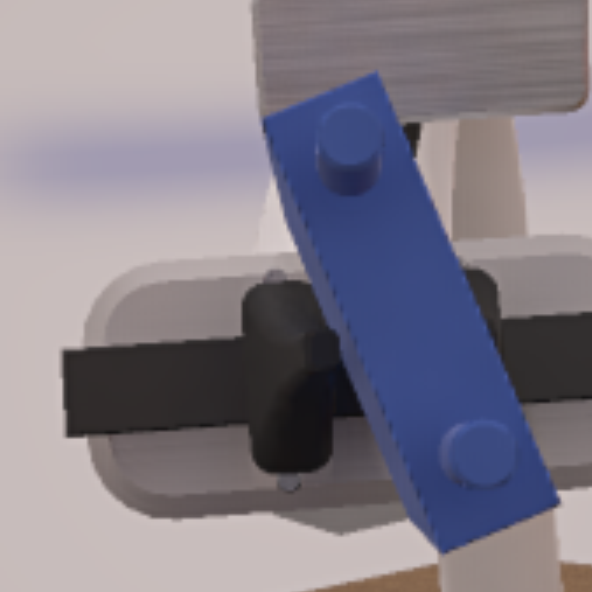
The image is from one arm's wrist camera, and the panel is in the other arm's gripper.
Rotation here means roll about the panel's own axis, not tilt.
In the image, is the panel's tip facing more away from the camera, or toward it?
toward

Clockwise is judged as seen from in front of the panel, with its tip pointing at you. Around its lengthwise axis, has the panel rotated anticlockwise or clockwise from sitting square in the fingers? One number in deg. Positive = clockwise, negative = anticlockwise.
-18.3
